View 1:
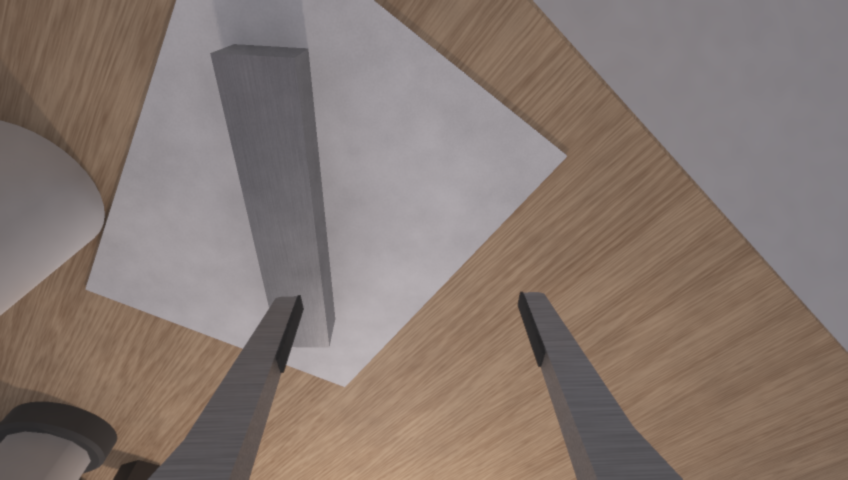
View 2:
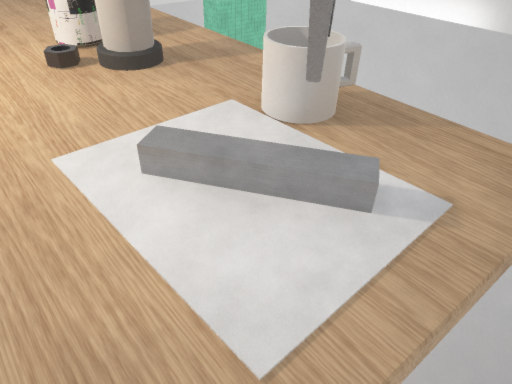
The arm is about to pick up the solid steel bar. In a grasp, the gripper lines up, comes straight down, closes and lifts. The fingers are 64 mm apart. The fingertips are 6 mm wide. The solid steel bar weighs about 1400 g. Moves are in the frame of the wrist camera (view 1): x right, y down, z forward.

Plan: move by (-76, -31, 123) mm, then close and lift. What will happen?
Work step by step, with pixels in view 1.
Open fingertips: (242, 218) and (347, 217)
Their height above the table: 5 mm
Way in: clear.
The fingers overlap it by 23 mm from their tips.
Width at the pads: 35 mm
Once gripped, the pads press on it head-on.
Weight: about 1400 g
Center of mass: (290, 223), 1 mm horizontally from the middle of where it's gripped
The pads can hold that.
Answer: It's held firmly, and lifts cleanly.

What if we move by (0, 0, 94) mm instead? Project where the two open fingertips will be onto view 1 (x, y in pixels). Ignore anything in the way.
(357, 273) and (475, 271)

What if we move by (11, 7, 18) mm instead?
(352, 312) and (537, 309)

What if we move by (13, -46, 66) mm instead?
(375, 181) and (510, 180)

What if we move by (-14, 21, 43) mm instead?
(300, 335) and (457, 332)

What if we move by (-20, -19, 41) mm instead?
(284, 237) and (443, 235)

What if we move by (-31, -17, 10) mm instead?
(216, 242) and (416, 240)

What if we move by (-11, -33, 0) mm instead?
(263, 191) and (480, 189)

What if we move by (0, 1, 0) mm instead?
(302, 305) and (518, 301)
